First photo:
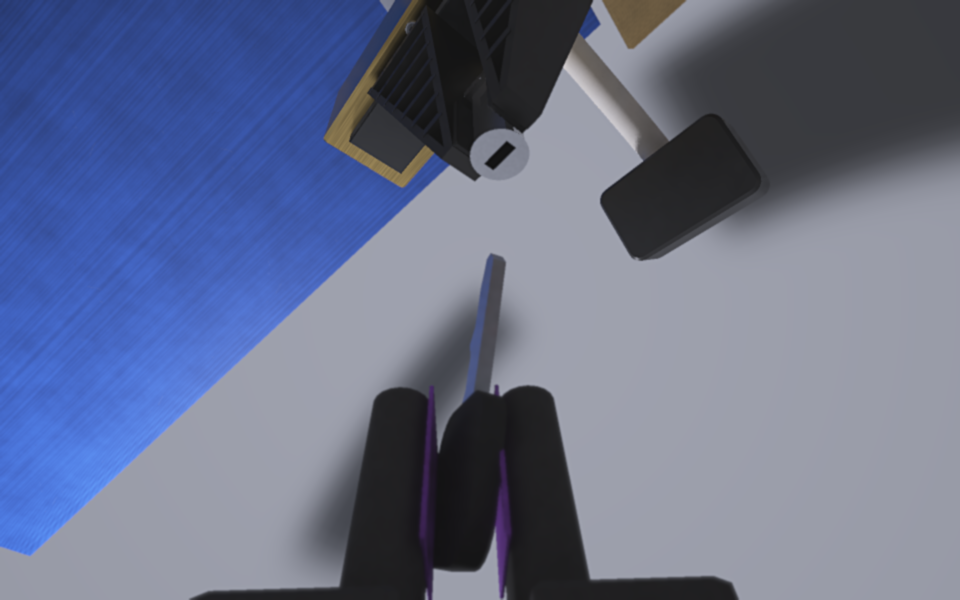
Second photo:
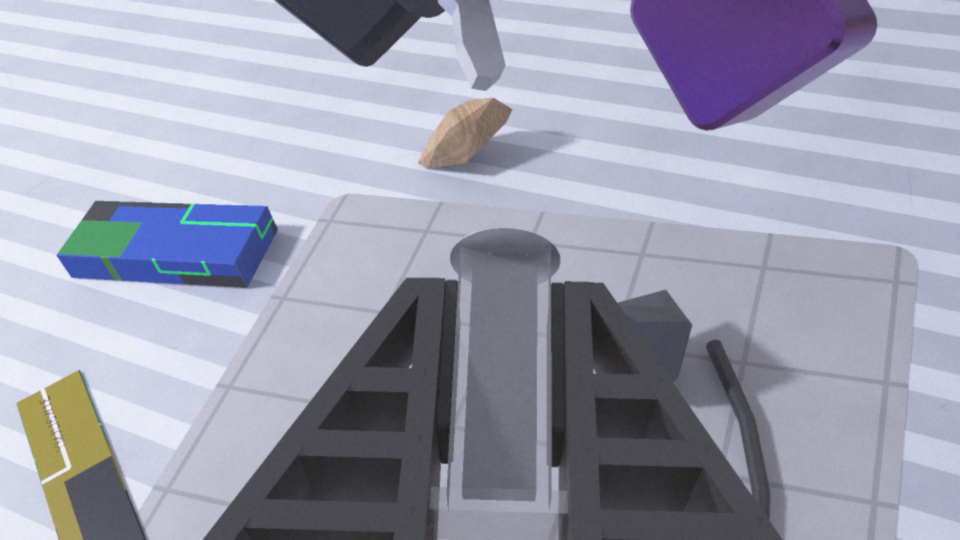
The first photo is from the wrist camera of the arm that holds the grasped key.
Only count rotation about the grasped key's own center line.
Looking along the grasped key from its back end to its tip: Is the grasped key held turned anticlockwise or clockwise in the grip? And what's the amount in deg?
Clockwise, 17°
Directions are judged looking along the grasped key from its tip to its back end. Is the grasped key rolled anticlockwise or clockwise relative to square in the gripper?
Anticlockwise
